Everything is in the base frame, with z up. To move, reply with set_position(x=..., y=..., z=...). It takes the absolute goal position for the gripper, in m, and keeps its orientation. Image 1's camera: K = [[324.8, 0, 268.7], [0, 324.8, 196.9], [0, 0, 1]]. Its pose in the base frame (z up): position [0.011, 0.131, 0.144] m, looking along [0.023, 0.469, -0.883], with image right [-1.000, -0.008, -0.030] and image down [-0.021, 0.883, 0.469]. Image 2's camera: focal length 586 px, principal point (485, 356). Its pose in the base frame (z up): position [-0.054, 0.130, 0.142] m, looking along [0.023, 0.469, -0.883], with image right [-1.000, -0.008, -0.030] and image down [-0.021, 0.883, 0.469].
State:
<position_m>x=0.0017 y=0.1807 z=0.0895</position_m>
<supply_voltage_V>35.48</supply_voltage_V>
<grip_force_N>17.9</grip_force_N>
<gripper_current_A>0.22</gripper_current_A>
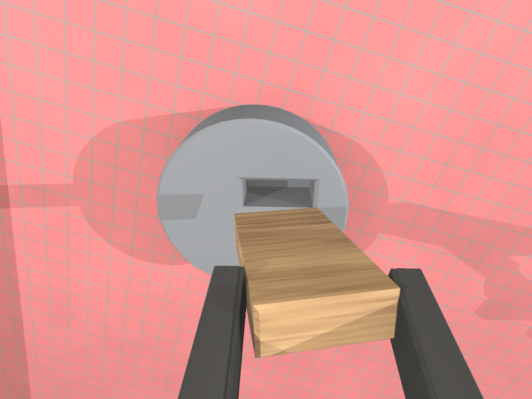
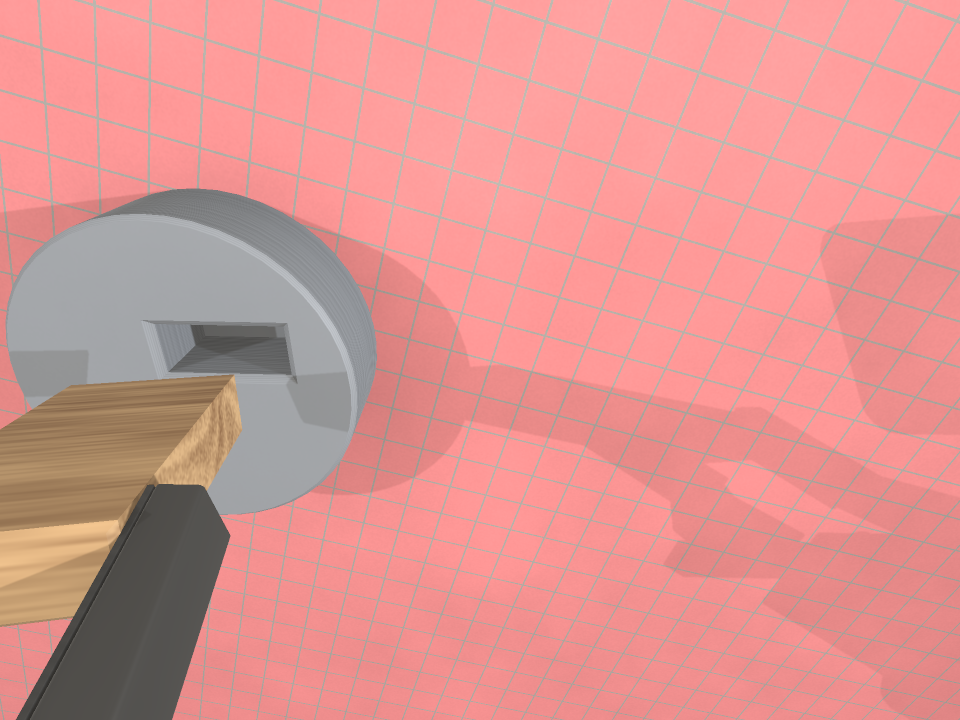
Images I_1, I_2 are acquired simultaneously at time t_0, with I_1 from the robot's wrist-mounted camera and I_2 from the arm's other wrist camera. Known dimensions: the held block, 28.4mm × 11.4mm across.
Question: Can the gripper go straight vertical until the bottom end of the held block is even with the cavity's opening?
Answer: set_position(x=0.0017, y=0.1807, z=0.0649)

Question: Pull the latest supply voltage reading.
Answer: 35.48 V

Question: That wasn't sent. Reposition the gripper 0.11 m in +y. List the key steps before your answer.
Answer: Now at x=0.0017 y=0.1807 z=0.0895
Move by x=0.0000 y=0.1100 z=0.0000
x: 0.0017 + 0.0000 = 0.0017
y: 0.1807 + 0.1100 = 0.2907
z: 0.0895 + 0.0000 = 0.0895
Answer: set_position(x=0.0017, y=0.2907, z=0.0895)
